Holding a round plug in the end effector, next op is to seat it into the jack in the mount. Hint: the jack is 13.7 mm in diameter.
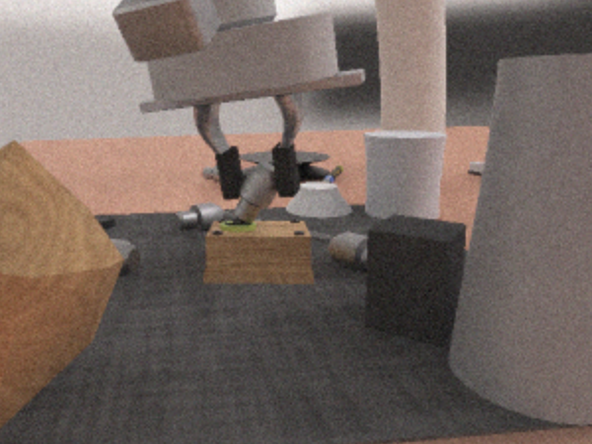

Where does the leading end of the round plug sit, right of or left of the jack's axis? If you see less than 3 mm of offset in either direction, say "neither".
neither
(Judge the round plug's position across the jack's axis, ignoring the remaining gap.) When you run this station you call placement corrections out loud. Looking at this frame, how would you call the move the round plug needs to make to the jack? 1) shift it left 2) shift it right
1
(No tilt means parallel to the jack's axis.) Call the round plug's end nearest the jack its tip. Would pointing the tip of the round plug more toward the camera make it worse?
No
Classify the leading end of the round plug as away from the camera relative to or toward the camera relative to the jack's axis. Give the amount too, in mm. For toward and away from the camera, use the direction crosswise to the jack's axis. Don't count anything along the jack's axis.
Can't tell exactly from this view: probably between 16.0 mm toward and 10.0 mm away. I'd look again from closer, or from another side.
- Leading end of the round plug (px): (241, 218)
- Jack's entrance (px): (238, 223)
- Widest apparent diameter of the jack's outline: 24 px
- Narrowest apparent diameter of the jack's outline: 4 px
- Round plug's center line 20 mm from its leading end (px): (258, 189)
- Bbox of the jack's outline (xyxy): [225, 221, 250, 225]
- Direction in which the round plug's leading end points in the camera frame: [-0.46, 0.85, 0.26]
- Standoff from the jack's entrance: 2.5 mm
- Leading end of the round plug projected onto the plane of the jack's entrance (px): (241, 223)
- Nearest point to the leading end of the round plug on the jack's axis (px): (238, 219)
